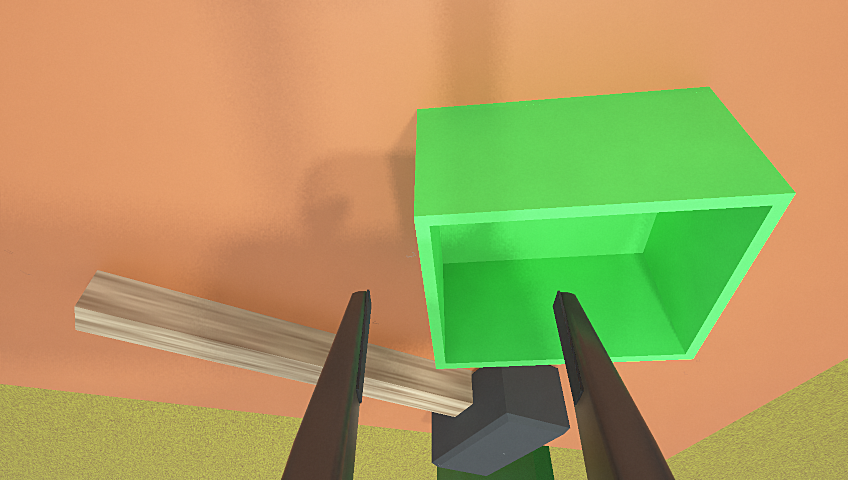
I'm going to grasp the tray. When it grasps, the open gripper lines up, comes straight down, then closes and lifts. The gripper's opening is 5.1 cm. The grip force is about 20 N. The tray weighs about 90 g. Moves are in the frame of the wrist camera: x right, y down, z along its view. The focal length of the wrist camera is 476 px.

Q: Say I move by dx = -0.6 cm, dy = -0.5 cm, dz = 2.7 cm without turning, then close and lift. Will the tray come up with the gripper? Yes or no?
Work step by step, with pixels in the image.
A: Open fingertips: [363, 273] and [516, 274]
Their height above the table: 4.9 cm
Way in: clear.
The fingers overlap it by 0.6 cm from their tips.
Width at the pads: 0.4 cm
Once gripped, the pads press on it head-on.
Weight: about 90 g
Center of mass: [558, 229], 4.9 cm horizontally from the middle of where it's gripped
The pads can hold that.
Answer: Yes

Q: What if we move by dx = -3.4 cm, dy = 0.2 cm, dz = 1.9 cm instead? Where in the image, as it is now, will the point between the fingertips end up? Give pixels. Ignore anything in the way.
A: [349, 298]

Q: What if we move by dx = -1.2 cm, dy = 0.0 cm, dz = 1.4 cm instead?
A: [420, 292]

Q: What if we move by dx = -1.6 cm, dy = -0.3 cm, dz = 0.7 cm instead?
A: [404, 285]

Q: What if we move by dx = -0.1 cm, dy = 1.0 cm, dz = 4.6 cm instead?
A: [448, 309]
